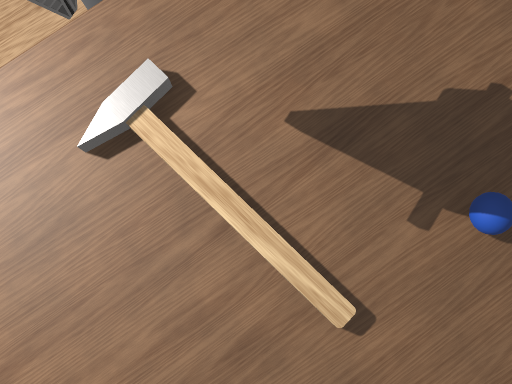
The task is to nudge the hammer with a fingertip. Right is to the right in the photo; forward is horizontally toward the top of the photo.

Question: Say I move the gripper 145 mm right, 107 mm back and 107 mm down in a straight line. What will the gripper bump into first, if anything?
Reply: Nothing
